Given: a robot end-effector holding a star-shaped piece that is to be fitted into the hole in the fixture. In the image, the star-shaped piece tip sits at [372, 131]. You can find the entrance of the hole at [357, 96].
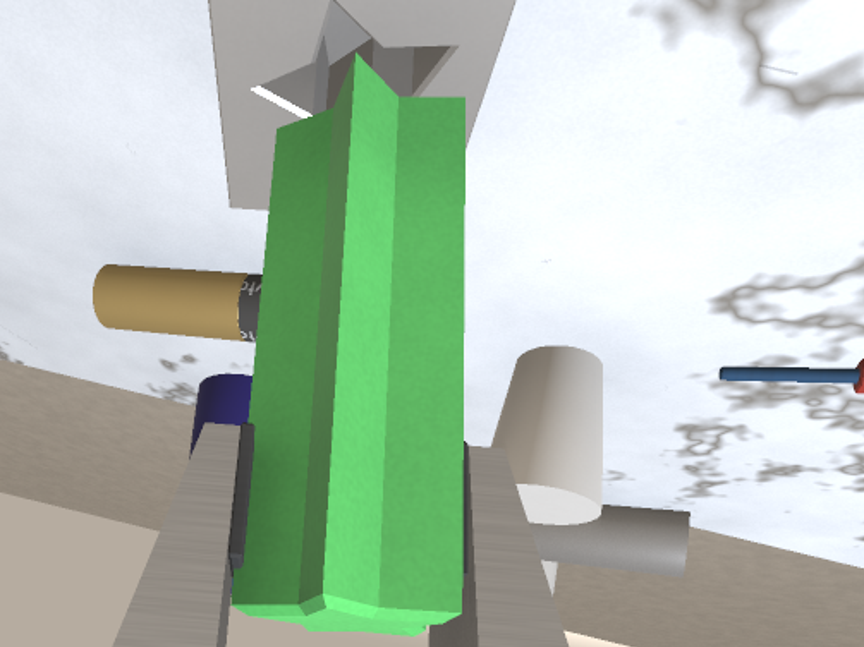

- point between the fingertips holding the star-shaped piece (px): [347, 453]
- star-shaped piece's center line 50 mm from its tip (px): [357, 425]
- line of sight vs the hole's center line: 45°
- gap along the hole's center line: 10.5 mm
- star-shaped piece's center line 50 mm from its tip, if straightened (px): [354, 428]
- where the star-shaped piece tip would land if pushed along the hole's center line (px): [375, 76]
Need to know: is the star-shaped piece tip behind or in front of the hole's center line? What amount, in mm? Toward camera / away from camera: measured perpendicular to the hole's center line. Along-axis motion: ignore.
in front, 3.8 mm
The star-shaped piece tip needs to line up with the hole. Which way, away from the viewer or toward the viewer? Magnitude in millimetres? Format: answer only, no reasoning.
away, 3.8 mm
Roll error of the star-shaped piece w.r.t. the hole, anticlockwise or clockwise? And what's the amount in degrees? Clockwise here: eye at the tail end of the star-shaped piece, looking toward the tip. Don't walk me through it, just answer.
clockwise, 2°
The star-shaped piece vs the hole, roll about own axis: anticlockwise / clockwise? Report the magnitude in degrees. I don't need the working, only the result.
clockwise, 2°
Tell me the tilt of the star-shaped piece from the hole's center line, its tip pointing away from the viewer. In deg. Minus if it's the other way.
1
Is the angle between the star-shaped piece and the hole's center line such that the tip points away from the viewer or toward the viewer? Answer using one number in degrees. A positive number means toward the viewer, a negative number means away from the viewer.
-1
